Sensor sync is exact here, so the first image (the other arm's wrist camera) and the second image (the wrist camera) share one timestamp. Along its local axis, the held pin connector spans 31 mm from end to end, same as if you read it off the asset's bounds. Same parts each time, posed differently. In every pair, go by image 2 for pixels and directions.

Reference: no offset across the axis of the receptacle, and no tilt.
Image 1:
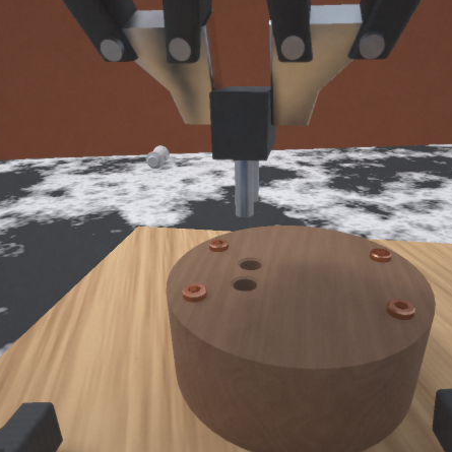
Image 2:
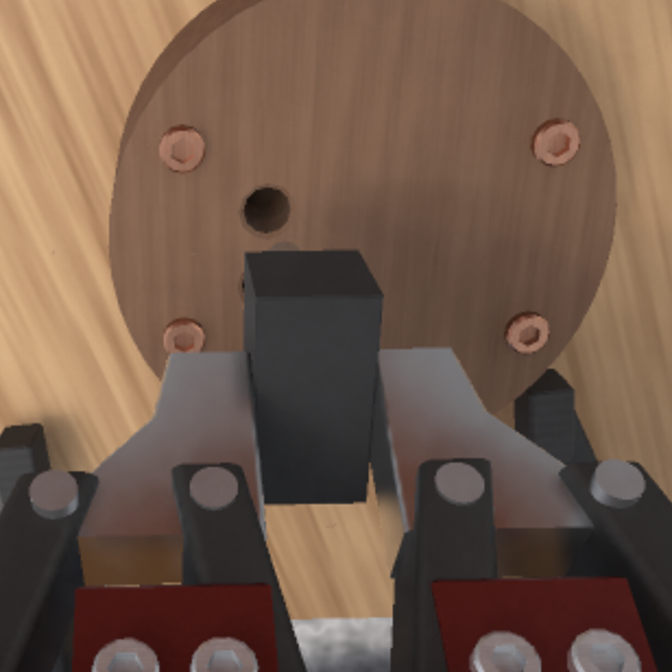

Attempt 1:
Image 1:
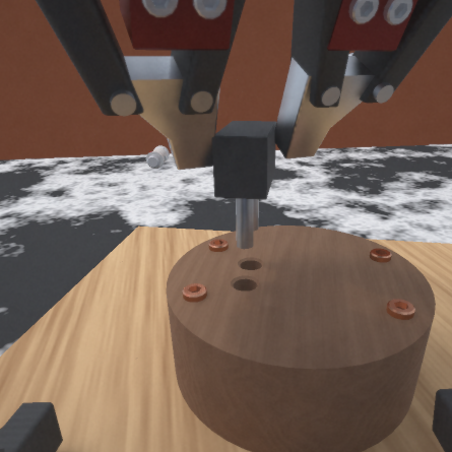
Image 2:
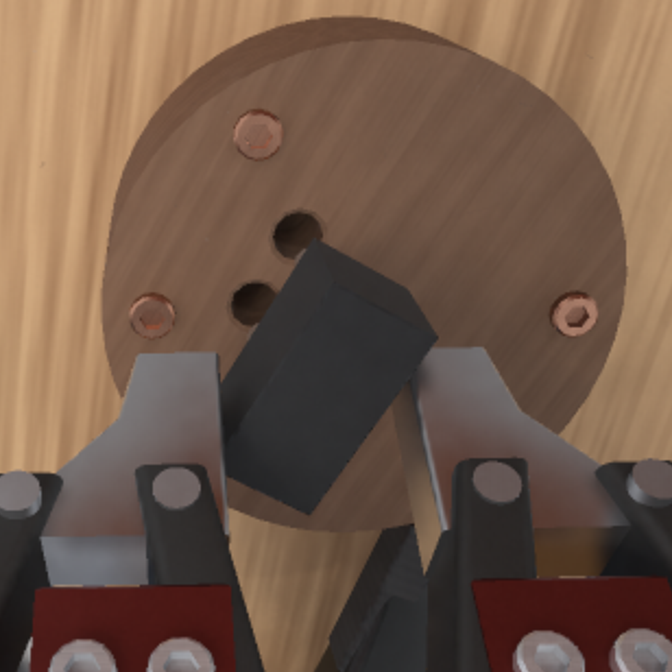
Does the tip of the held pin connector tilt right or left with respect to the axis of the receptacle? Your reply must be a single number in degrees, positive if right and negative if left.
0.3

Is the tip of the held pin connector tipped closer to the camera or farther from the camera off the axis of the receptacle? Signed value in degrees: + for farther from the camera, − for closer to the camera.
-0.4

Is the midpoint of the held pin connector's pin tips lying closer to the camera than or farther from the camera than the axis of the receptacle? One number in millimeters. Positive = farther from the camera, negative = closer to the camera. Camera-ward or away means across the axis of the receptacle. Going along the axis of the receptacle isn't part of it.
-0.2

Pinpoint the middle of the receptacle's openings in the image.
(276, 272)

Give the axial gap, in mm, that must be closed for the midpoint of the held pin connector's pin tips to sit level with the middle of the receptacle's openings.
12.2 mm

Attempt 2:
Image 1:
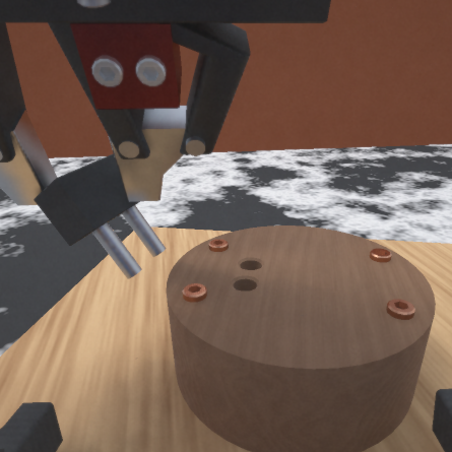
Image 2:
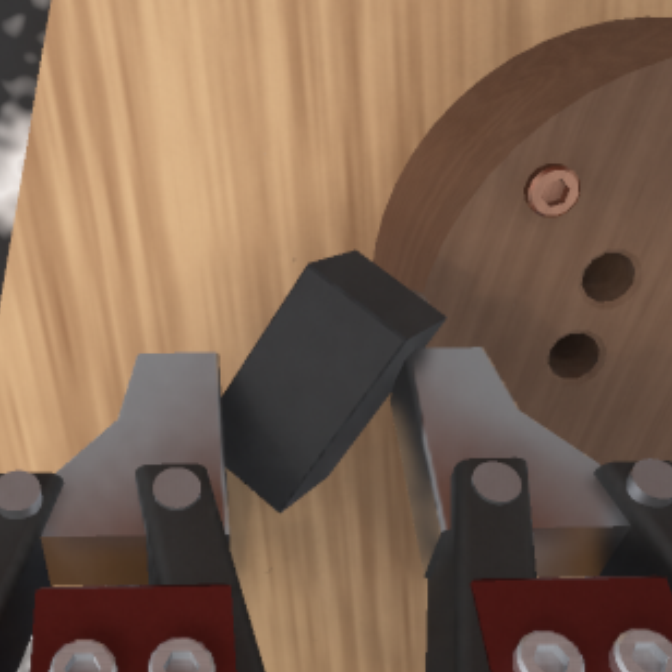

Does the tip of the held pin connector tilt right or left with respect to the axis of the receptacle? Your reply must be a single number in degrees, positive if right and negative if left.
30.7

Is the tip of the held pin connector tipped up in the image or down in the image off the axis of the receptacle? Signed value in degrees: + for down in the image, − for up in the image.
10.4

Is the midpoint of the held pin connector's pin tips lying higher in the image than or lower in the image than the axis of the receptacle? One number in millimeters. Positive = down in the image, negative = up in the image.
1.0

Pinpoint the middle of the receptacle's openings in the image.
(592, 319)

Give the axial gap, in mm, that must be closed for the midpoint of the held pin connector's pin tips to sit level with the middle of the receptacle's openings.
5.5 mm
